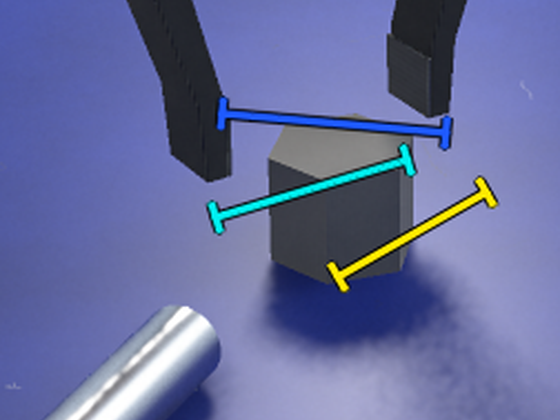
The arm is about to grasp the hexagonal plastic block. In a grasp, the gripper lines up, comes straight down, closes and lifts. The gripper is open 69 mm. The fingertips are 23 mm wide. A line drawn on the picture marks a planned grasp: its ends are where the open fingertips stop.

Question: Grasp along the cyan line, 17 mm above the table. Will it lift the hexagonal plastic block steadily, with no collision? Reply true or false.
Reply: true
